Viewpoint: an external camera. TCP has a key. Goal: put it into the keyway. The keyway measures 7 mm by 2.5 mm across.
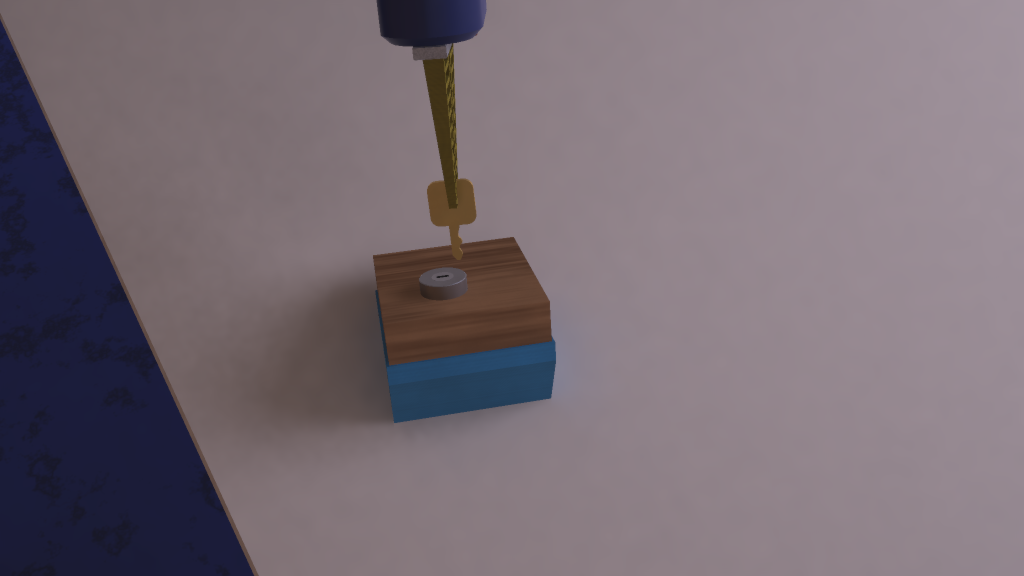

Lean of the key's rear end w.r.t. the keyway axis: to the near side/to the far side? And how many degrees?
far side, 2 degrees
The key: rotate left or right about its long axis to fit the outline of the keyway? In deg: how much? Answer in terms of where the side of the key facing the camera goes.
Can't tell exactly from this view: somewhere between 15 degrees left and 26 degrees right. I'd look again from closer, or from another side.
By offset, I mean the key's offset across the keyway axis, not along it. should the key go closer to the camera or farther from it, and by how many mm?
closer to the camera, 4.2 mm
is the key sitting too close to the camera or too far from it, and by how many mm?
too far from the camera, 4.2 mm
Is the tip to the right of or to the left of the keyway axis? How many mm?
right, 10.1 mm
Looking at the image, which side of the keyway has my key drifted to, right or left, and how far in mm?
Right, 10.1 mm
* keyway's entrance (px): (442, 276)
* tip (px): (459, 259)
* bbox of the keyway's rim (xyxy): [436, 274, 449, 278]
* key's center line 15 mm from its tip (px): (455, 234)
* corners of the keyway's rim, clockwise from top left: (436, 276), (448, 274), (449, 276), (436, 278)
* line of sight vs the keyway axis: 67 degrees
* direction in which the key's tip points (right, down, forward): [0.10, 0.92, 0.38]
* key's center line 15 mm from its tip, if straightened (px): (456, 234)
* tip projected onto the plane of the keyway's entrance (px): (460, 271)
